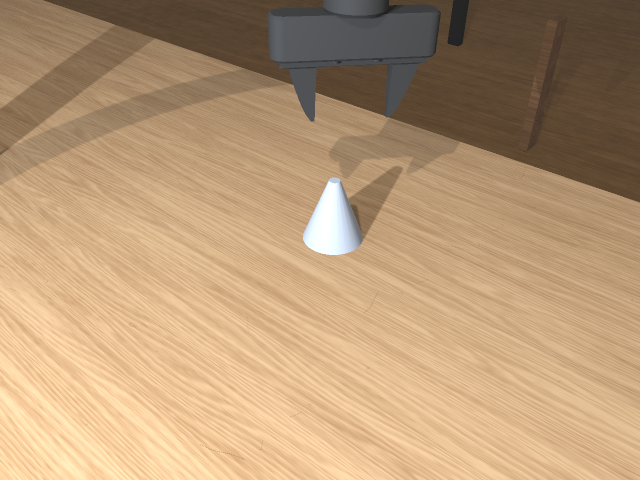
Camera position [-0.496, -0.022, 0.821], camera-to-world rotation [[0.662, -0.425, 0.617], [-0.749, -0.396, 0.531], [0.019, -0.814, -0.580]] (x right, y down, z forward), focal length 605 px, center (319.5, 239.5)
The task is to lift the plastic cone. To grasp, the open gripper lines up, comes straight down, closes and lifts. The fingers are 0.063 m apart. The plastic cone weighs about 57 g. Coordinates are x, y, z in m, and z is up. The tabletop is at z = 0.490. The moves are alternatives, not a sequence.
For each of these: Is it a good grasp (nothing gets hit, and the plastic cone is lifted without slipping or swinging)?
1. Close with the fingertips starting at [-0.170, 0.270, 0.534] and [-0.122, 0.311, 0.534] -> No.
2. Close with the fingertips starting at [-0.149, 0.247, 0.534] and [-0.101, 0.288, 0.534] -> No.
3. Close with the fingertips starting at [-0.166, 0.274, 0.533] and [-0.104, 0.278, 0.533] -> Yes.
